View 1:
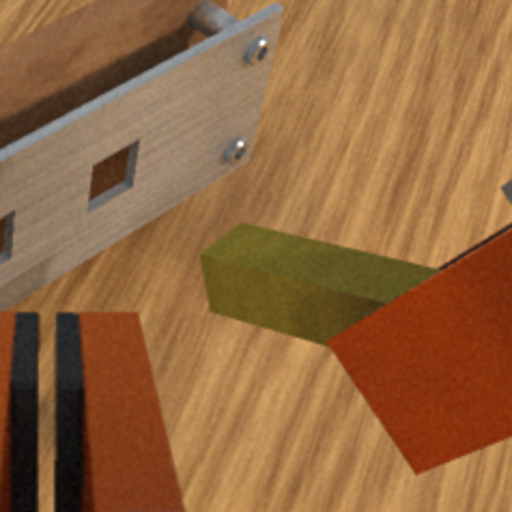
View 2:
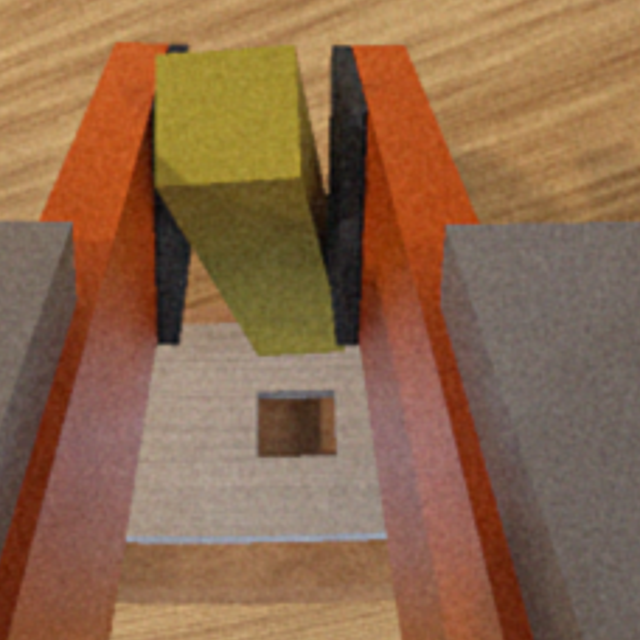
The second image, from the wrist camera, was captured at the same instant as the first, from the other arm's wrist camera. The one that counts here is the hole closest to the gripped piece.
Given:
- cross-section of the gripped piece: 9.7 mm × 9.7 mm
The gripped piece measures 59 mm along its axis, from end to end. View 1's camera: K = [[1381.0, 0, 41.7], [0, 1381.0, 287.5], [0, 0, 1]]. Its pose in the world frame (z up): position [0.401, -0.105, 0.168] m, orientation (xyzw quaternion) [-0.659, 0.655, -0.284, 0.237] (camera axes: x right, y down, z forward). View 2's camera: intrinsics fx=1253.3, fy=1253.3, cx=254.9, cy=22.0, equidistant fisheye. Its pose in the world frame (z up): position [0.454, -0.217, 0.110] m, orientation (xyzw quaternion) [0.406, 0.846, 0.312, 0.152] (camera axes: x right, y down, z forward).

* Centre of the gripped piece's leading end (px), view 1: [225, 267]
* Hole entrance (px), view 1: [113, 176]
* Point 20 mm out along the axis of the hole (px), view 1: [208, 249]
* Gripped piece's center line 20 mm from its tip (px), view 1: [343, 298]
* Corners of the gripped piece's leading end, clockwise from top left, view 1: [199, 254], [241, 222], [250, 279], [209, 311]
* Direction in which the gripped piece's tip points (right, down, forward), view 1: [-0.70, -0.22, 0.68]
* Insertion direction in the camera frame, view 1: [-0.67, -0.57, 0.48]
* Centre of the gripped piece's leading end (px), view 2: [300, 312]
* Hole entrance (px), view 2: [296, 423]
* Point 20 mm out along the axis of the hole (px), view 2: [294, 332]
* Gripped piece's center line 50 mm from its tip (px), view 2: [242, 158]
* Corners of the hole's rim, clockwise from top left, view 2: [257, 391], [334, 389], [337, 455], [256, 457]
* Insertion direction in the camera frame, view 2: [0.04, 0.76, 0.65]
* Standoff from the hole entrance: 24.0 mm
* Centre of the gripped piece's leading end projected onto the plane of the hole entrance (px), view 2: [302, 423]
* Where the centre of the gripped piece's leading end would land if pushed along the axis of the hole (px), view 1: [110, 178]

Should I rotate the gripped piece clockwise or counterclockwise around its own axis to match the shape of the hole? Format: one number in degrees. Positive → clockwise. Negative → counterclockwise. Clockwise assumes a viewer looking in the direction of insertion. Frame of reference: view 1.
0

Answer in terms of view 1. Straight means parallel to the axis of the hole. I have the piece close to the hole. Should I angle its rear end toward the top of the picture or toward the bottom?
Bottom

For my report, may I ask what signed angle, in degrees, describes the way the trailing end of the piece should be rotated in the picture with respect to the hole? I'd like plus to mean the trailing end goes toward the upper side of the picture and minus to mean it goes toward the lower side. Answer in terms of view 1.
-18°

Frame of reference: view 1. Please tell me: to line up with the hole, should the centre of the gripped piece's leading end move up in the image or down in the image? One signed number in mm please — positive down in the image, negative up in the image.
-0.5

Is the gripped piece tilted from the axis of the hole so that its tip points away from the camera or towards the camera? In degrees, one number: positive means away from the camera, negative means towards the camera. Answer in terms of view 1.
15

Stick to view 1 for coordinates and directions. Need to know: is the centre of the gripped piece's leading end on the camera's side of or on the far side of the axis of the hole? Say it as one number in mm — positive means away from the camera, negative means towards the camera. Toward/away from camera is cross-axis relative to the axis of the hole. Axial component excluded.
-0.5

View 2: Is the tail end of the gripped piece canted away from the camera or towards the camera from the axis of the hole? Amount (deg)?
Towards, 23°
